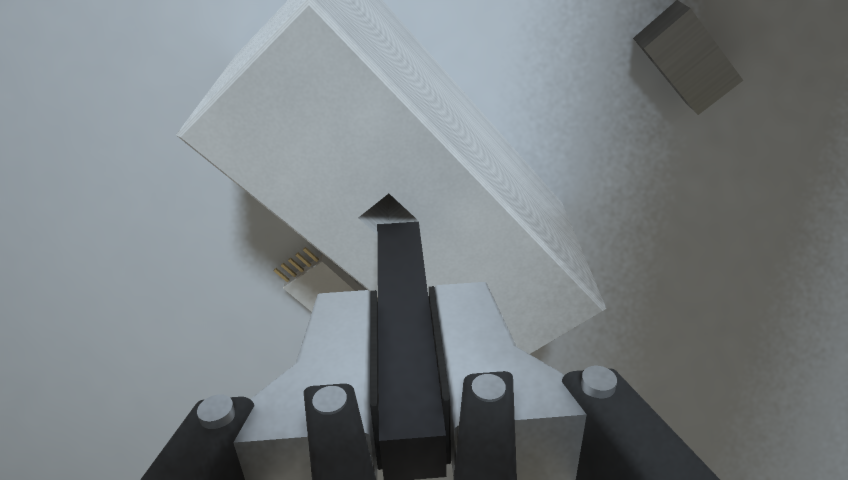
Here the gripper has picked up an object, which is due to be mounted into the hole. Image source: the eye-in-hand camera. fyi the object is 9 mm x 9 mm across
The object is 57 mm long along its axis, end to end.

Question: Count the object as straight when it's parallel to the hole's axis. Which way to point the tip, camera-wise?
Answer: Toward the camera.
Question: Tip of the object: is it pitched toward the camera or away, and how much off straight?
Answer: Away, 3°
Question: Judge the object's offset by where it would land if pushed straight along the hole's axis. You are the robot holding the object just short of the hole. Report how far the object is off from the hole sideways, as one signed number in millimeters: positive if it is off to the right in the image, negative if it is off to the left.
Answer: +2.6 mm
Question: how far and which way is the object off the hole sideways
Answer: 2.6 mm right
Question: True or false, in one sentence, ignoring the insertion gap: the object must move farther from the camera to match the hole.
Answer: False, it must not move farther from the camera.
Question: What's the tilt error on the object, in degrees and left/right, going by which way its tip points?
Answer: 3° left
